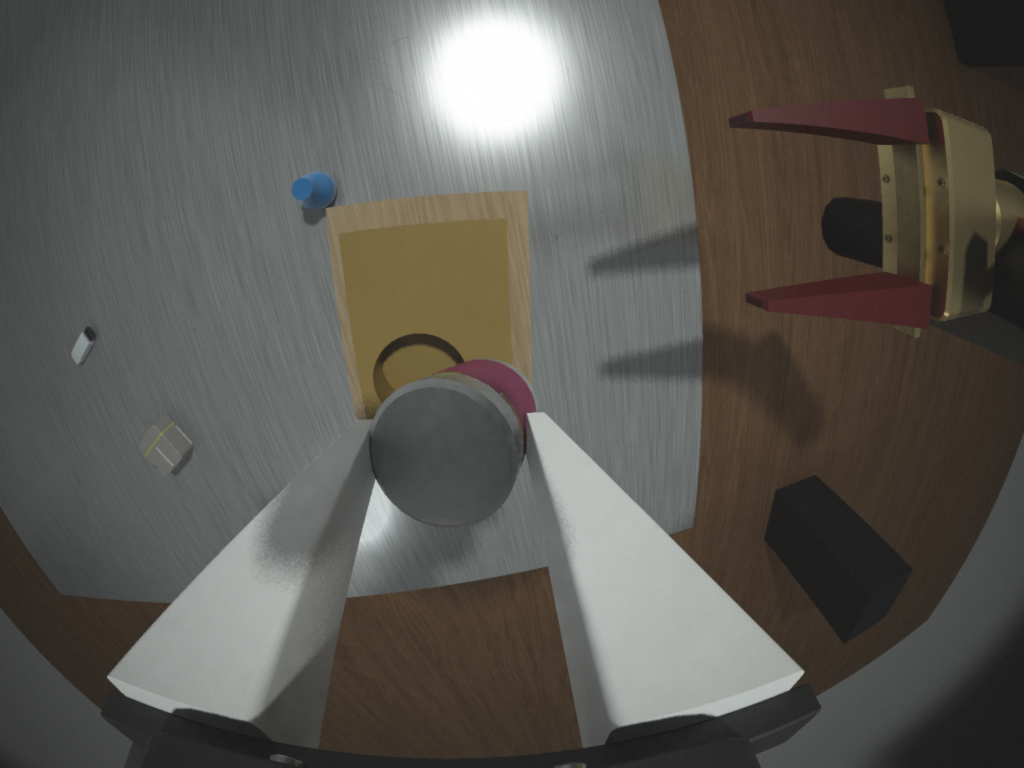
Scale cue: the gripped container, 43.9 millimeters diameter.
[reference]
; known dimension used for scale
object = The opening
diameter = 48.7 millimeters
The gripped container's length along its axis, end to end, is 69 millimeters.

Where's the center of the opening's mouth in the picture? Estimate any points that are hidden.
(420,380)

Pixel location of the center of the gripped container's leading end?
(486,409)

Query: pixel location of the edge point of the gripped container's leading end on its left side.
(441,404)

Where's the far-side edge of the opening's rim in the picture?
(420,423)

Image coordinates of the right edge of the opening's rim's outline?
(468,382)

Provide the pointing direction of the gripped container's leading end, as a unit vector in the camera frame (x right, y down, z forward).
[0.14, -0.16, 0.98]

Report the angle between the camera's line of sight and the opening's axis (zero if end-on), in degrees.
22.4°

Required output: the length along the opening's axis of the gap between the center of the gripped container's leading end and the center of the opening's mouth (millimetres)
38 mm

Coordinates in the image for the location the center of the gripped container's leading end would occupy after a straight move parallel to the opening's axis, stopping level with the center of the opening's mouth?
(482,376)

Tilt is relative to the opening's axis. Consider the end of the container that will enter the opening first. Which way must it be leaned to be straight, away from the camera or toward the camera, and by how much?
Toward the camera, 13.1°

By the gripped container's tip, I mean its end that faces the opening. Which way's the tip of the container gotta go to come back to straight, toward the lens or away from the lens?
Toward

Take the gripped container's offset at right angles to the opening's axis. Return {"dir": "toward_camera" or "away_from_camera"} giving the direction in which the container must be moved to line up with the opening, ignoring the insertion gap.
{"dir": "away_from_camera"}

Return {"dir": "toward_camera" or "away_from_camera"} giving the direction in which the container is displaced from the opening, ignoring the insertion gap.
{"dir": "toward_camera"}

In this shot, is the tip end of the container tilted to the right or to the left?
It's tilted to the right.

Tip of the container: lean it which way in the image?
Left

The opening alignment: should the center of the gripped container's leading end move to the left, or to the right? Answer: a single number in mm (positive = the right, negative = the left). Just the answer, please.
-31

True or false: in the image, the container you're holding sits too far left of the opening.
False
